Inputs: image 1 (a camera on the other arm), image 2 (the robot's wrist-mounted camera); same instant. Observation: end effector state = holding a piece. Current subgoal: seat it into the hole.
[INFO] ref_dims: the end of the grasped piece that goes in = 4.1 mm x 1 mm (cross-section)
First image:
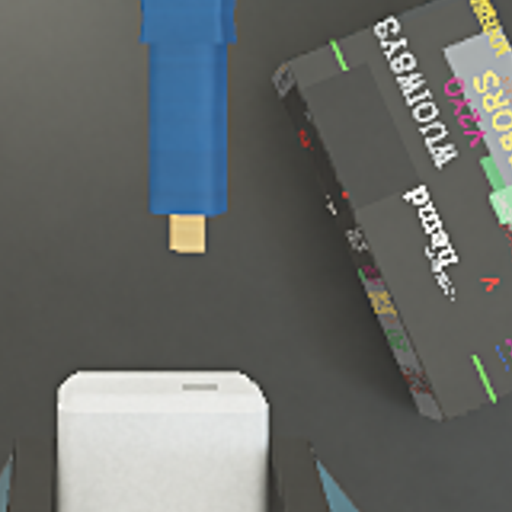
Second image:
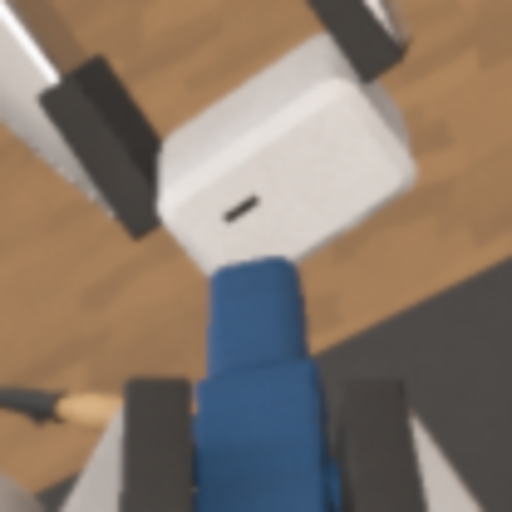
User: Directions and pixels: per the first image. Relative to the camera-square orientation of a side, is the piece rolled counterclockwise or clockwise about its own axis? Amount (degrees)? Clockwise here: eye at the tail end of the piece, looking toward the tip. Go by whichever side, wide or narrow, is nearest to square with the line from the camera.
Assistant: Unclear from this view: probably between 46 degrees clockwise and 1 degree clockwise. A closer look or another angle would help.

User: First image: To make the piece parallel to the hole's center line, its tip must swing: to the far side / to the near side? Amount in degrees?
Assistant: Near side, 2 degrees

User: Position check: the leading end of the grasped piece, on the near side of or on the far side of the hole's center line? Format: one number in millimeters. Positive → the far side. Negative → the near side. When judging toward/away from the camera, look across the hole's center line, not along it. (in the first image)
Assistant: -0.4

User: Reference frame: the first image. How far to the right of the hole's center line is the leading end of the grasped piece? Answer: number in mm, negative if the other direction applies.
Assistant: -1.6

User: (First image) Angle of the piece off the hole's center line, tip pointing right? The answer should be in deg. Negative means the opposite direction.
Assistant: 0

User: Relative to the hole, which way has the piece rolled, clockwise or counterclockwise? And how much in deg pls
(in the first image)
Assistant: Hard to tell from this view: probably between 31 degrees clockwise and 2 degrees counterclockwise. A closer look or another angle would help.
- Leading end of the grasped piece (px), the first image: [188, 250]
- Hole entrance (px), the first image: [200, 387]
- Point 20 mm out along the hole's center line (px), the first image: [200, 229]
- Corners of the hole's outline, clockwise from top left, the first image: [182, 386], [217, 386], [218, 388], [182, 388]
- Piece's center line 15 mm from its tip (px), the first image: [188, 131]
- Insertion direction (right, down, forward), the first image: [0.00, 1.00, 0.04]
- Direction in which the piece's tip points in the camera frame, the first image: [0.01, 1.00, 0.07]
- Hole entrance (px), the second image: [241, 209]
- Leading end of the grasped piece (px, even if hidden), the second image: [256, 273]
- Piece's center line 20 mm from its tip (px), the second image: [260, 370]
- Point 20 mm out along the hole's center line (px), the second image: [245, 296]
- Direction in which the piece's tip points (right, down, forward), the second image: [0.01, -0.25, 0.97]
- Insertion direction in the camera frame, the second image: [0.00, -0.28, 0.96]
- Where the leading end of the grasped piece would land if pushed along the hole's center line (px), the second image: [251, 199]
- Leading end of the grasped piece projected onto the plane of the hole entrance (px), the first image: [187, 387]
